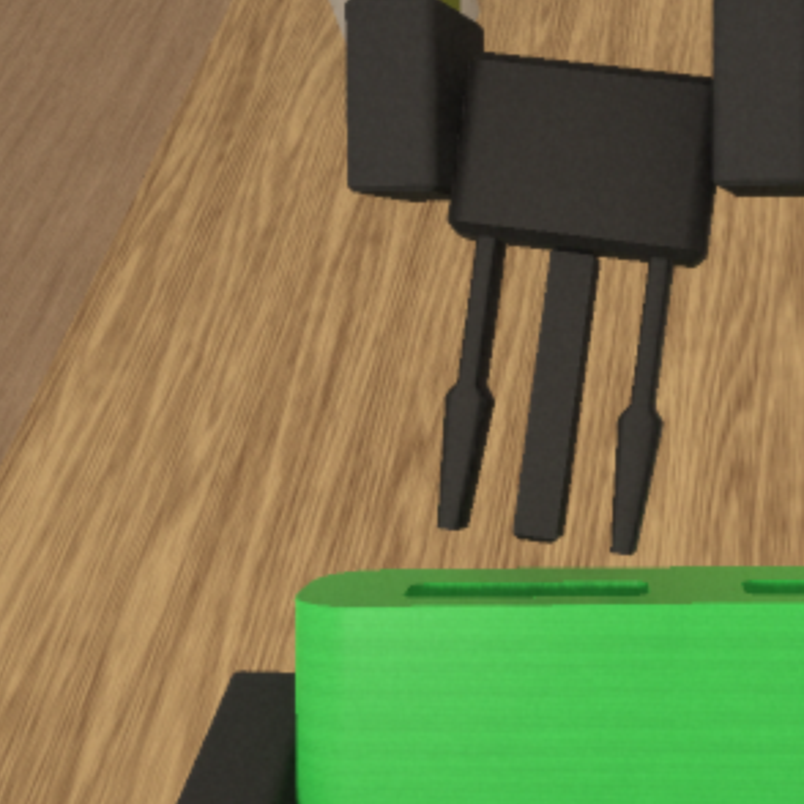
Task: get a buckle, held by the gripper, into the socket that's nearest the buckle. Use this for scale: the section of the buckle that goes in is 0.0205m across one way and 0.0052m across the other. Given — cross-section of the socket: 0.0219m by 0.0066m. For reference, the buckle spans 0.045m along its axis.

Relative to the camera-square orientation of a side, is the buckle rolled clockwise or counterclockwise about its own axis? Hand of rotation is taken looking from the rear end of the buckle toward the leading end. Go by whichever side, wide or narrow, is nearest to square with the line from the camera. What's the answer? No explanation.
Clockwise
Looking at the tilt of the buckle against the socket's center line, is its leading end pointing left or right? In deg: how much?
8 deg left
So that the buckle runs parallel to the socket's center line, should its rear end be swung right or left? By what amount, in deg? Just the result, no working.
8 deg left
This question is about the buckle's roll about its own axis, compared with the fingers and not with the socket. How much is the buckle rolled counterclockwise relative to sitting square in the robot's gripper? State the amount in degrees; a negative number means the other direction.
+5
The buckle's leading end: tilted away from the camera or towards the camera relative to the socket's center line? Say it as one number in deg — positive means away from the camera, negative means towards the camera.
-3
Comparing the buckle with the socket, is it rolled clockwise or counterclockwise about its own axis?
Clockwise
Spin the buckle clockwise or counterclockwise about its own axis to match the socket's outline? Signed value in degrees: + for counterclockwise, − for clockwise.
+7
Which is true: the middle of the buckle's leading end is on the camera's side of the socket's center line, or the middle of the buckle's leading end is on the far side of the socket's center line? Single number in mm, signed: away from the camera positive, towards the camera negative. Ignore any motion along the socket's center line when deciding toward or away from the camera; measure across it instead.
+5
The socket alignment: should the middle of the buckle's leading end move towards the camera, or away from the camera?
Towards
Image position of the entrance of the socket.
(528, 589)
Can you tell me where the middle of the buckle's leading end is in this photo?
(537, 539)
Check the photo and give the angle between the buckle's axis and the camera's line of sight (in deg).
84
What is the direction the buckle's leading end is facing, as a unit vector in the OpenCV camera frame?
[-0.13, 0.99, -0.03]
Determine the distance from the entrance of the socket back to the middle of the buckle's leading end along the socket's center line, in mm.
4
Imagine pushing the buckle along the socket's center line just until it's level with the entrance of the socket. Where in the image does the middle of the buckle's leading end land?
(538, 578)
